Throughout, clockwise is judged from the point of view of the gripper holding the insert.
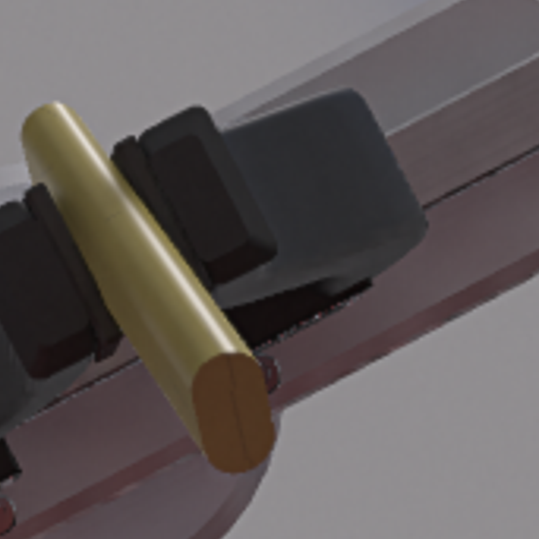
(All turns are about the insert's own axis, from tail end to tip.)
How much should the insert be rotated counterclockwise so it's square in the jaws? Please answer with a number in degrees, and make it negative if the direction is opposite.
-9.9
